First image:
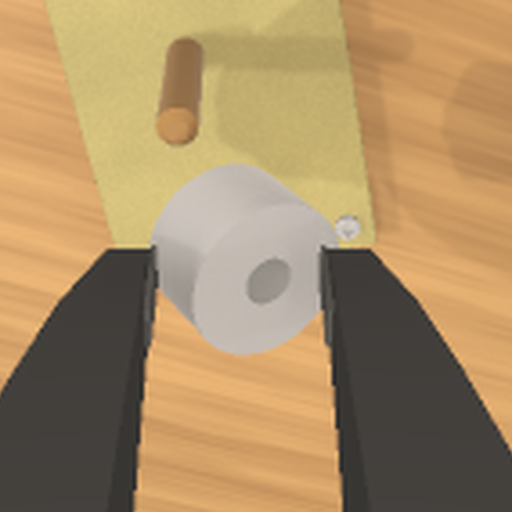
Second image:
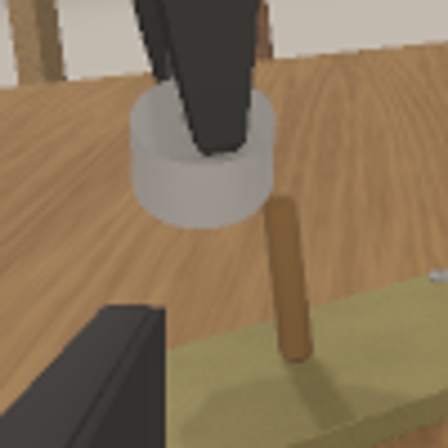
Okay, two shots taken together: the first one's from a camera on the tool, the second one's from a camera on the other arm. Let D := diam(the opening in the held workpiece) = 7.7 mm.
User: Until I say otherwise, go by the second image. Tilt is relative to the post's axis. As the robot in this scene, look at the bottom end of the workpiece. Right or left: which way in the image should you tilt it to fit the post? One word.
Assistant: right
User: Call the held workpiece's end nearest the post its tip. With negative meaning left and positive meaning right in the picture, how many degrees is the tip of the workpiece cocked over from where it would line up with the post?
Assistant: -6°
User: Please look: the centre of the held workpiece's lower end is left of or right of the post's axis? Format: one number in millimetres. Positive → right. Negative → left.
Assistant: -14
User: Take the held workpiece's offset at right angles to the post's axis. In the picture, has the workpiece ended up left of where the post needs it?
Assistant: Yes
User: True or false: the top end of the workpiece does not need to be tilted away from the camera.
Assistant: False
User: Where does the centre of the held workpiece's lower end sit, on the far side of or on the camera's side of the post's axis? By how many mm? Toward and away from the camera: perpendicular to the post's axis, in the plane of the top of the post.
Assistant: 9 mm to the camera's side
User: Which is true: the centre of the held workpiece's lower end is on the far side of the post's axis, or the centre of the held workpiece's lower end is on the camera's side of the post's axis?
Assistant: camera's side
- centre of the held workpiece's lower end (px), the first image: (220, 237)
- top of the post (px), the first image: (176, 131)
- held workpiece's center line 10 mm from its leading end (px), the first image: (251, 266)
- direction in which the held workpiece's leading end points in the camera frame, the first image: [-0.48, -0.47, 0.74]
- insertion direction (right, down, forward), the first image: [0.01, -0.56, 0.83]
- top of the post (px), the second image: (278, 195)
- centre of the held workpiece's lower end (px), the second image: (203, 180)
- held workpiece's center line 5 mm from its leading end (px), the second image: (203, 160)
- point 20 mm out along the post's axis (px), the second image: (266, 94)
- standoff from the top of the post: 7 mm
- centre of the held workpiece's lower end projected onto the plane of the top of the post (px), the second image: (207, 217)
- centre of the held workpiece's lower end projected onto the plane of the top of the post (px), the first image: (220, 214)
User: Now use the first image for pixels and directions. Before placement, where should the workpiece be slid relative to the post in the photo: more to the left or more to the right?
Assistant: It should be slid more to the left.
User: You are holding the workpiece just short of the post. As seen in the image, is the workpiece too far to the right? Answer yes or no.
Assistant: Yes
